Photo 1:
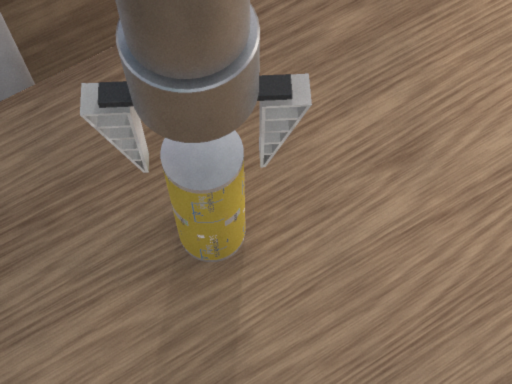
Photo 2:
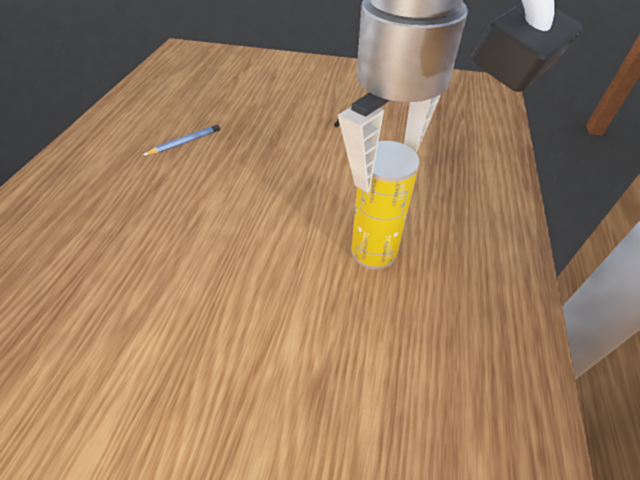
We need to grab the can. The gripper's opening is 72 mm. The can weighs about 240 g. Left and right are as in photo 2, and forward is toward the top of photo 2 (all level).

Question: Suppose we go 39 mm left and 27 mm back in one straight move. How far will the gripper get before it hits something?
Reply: About 10 mm
